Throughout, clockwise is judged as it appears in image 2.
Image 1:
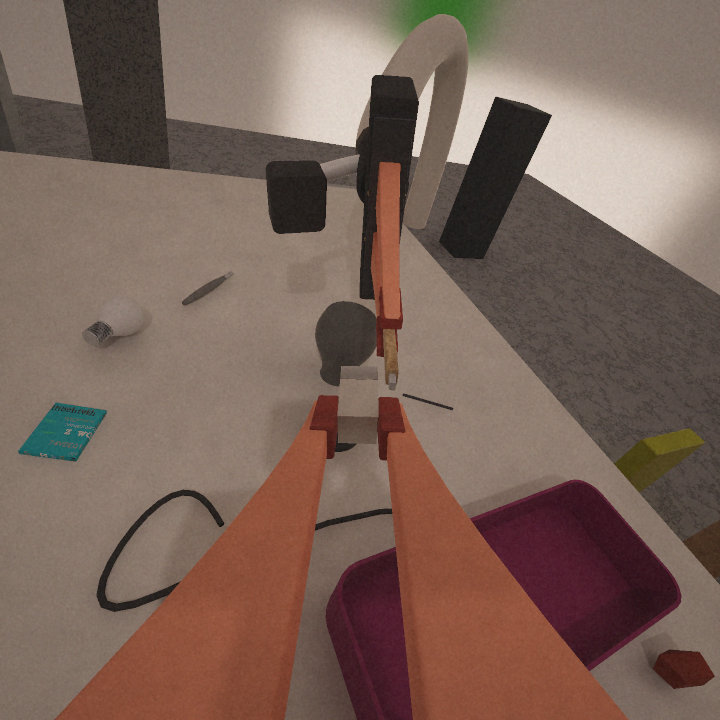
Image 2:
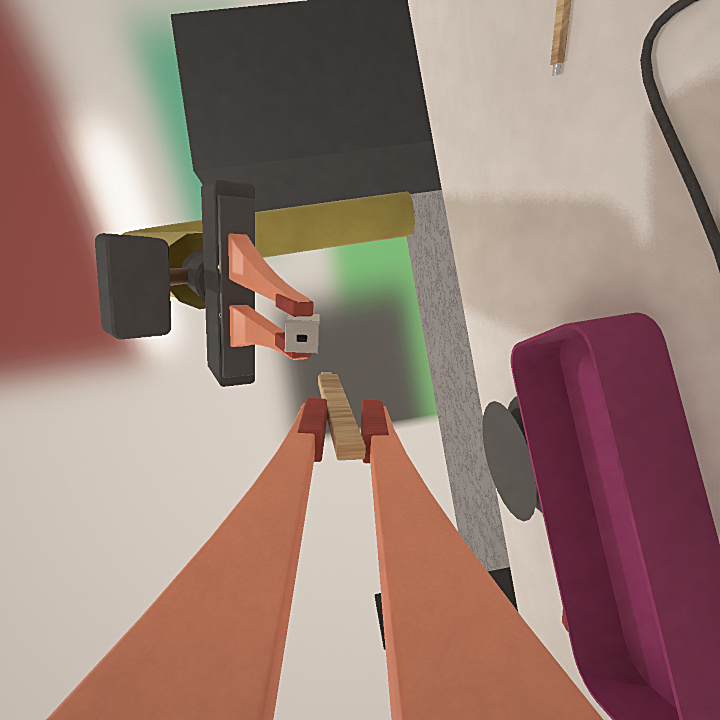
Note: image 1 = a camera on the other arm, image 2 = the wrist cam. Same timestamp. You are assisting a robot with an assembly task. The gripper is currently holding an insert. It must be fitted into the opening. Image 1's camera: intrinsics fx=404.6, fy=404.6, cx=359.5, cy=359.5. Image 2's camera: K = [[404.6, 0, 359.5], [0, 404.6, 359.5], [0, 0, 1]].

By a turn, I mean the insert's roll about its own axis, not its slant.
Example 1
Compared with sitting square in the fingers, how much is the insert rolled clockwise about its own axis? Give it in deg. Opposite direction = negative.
1
